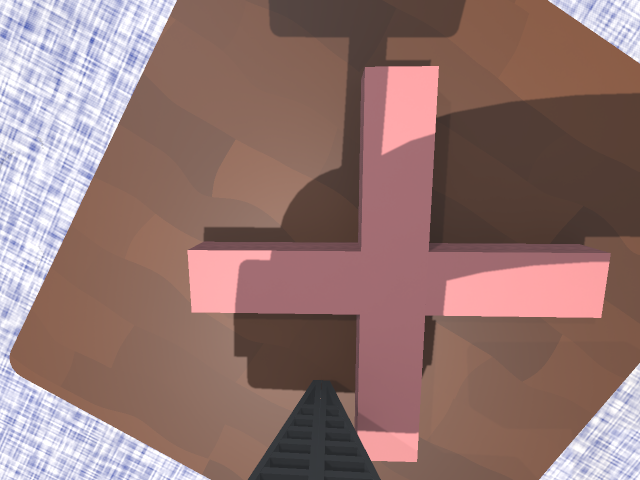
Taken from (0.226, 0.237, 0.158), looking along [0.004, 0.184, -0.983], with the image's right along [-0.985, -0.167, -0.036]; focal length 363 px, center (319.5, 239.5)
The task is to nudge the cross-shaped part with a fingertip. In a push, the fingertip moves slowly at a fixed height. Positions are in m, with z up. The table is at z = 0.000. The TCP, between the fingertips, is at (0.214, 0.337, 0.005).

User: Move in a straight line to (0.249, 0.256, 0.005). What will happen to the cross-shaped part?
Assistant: It slides, and turns clockwise by about 30° (seen from above).

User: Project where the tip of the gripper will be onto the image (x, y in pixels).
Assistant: (271, 209)

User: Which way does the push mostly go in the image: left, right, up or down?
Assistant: up

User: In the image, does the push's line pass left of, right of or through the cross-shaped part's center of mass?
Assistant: Left of it

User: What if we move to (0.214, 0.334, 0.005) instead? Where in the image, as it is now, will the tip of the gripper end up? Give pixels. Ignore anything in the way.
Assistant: (322, 386)
